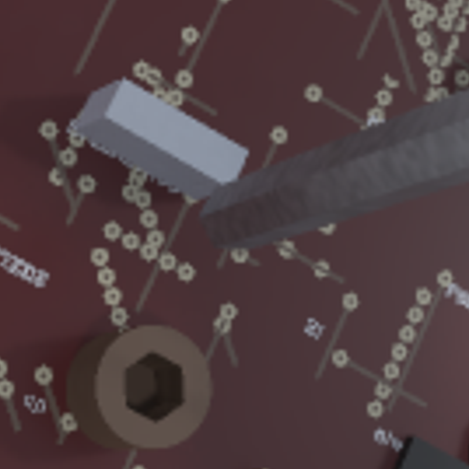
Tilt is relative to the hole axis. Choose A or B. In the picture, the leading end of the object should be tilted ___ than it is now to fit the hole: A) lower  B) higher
B

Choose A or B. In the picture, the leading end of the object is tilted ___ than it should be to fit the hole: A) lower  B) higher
A

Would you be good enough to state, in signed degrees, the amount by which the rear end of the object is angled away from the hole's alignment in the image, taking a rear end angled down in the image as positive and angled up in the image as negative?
-2°

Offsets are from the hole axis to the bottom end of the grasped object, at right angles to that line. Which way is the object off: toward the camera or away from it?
Away from the camera, 4 mm.

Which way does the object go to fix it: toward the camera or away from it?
Toward the camera, 4 mm.

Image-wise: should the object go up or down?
Down
